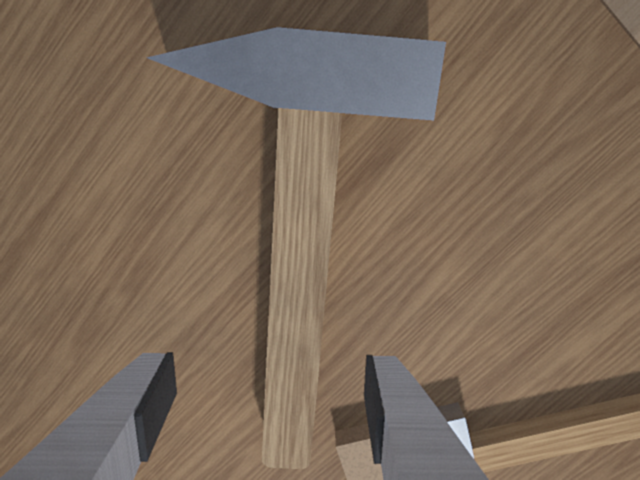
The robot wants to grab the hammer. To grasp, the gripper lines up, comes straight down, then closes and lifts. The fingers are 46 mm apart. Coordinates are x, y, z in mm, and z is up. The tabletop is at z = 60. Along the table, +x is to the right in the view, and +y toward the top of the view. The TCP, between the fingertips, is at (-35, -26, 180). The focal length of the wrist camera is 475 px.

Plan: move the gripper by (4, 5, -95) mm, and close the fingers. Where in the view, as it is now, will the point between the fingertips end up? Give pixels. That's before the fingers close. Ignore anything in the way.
(299, 230)

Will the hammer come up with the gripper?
No.
